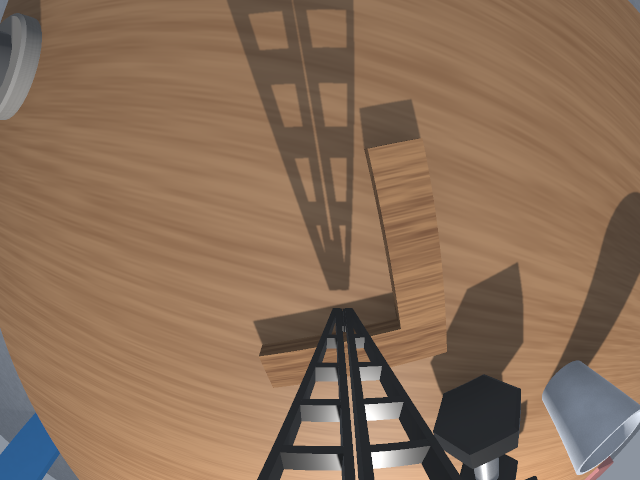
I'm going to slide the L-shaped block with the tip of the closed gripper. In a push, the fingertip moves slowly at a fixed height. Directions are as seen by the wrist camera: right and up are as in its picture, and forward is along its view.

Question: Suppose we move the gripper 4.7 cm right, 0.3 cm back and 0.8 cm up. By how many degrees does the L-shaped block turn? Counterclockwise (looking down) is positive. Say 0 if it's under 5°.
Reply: 0

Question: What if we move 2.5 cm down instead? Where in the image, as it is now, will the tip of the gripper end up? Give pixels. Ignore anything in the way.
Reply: [341, 353]

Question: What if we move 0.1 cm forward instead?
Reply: [342, 311]

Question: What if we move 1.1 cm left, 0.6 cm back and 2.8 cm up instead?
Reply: [321, 261]
